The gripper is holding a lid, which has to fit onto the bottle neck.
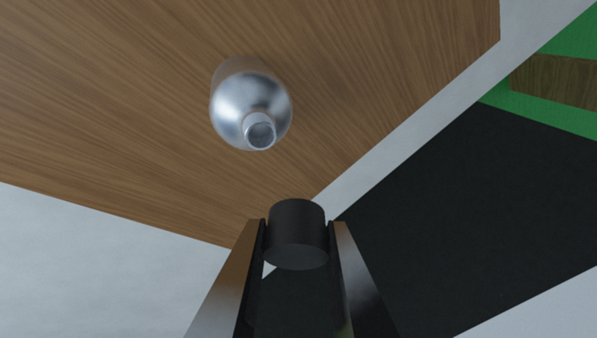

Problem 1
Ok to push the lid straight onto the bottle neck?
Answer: No. Tilt the lid's back end 19.4° right and 3.8° closer to the camera, pivoting on its leading end. Shift the lid 2.8 mm left and 14.0 mm closer to the camera. Then slide it straight on.
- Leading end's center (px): [296, 214]
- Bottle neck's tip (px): [261, 136]
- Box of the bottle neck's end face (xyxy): [244, 121, 276, 150]
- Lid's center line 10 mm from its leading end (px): [296, 237]
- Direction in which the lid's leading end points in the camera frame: [0.03, -0.72, 0.69]
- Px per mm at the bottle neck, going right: 1.9
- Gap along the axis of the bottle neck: 45.5 mm
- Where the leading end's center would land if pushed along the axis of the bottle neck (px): [273, 155]
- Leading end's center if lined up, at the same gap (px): [281, 194]
